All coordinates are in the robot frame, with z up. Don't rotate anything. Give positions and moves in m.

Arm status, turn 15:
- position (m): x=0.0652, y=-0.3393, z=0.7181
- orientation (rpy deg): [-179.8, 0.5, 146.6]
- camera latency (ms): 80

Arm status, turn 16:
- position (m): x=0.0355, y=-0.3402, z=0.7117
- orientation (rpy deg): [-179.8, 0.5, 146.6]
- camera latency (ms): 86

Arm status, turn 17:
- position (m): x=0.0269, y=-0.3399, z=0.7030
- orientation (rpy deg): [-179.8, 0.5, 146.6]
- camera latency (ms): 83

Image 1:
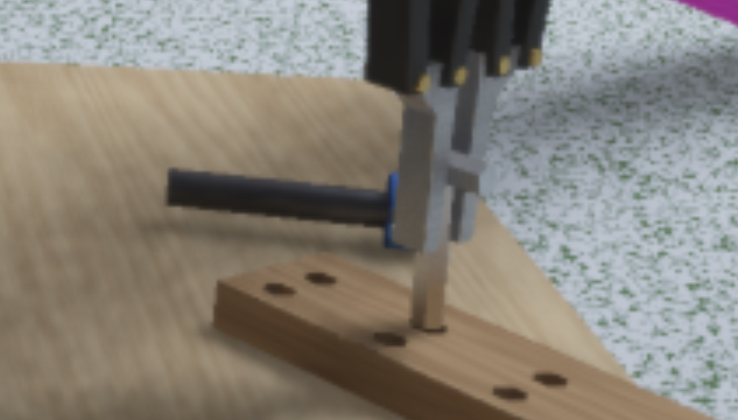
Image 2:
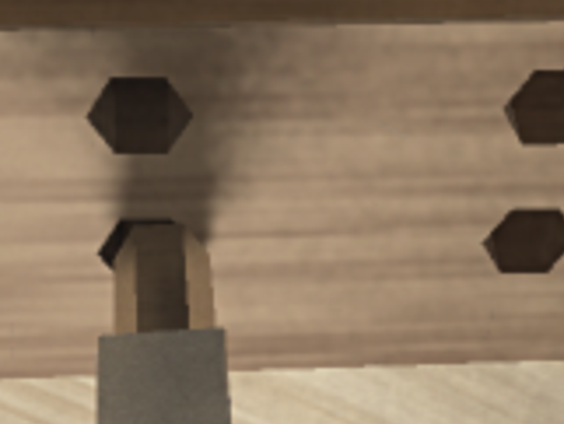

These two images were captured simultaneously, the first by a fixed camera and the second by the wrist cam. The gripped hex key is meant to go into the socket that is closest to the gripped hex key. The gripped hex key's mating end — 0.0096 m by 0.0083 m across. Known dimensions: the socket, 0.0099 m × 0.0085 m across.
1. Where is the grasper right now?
x=0.0269, y=-0.3399, z=0.7030

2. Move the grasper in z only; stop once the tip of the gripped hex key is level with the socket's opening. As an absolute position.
x=0.0269, y=-0.3399, z=0.7027

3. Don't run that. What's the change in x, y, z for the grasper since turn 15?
x=-0.0383, y=-0.0006, z=-0.0151

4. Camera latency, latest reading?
83 ms

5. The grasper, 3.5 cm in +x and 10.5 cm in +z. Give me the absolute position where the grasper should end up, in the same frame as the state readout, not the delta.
x=0.0619, y=-0.3399, z=0.8080
